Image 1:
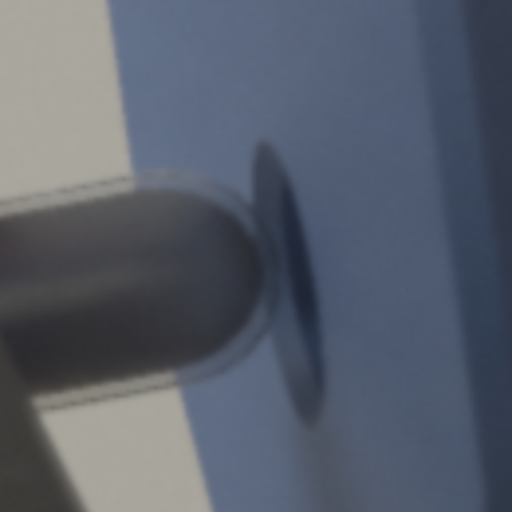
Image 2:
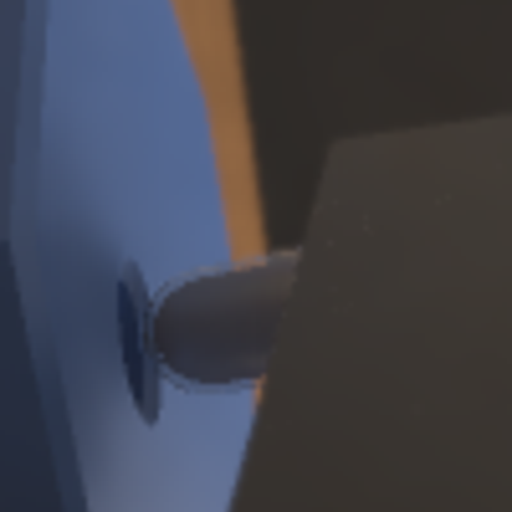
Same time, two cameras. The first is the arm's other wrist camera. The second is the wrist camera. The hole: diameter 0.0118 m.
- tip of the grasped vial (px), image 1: (275, 257)
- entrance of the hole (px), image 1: (286, 284)
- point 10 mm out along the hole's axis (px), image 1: (81, 313)
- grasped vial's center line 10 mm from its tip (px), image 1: (72, 296)
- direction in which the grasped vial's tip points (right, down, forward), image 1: [0.98, -0.20, -0.07]
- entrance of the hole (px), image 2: (140, 342)
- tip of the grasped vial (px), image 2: (146, 342)
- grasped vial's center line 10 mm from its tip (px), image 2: (262, 321)
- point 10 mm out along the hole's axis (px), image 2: (258, 327)
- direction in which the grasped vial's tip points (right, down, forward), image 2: [-0.98, 0.20, 0.08]
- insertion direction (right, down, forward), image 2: [-0.99, 0.15, 0.05]
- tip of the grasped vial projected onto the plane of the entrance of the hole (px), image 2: (144, 342)
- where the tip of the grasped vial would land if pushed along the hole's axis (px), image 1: (279, 256)
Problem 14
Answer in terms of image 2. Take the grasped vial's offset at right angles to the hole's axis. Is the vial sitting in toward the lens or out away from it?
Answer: out
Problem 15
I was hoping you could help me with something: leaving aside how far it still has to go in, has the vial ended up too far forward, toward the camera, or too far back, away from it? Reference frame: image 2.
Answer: back
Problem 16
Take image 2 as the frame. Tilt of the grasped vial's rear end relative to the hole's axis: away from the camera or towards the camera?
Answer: towards
